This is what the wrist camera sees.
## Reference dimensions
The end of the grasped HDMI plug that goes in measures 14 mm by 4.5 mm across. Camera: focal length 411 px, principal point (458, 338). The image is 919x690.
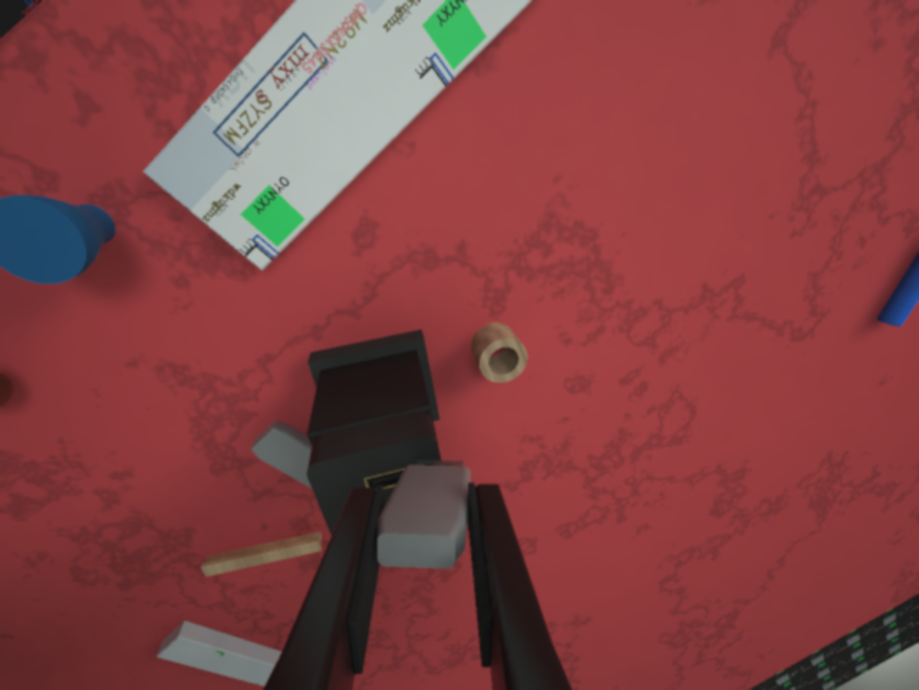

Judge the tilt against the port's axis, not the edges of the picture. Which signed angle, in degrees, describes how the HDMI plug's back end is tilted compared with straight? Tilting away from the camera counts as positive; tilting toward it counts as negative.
-24°
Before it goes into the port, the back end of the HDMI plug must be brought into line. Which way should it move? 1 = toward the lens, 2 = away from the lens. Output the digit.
2
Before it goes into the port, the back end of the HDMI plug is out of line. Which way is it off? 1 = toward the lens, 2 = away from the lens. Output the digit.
1
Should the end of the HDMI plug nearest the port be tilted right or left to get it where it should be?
left
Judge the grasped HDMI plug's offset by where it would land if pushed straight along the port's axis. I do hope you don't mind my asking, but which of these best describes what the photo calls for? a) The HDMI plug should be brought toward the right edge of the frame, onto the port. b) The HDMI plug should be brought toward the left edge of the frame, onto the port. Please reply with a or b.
b
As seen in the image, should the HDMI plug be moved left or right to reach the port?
Left
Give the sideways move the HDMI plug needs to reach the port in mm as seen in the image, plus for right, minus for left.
-16 mm
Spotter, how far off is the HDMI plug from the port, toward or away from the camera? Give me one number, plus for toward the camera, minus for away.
+4 mm
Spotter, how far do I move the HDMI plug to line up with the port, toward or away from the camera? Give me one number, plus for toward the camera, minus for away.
-4 mm
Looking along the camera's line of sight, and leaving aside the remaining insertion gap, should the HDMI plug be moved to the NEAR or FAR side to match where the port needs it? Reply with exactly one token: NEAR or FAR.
FAR
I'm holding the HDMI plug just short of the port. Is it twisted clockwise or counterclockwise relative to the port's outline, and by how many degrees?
Clockwise, 9 degrees.
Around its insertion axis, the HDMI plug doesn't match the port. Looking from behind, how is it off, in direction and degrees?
Clockwise by 9°
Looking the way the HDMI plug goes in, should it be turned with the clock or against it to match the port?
Against it
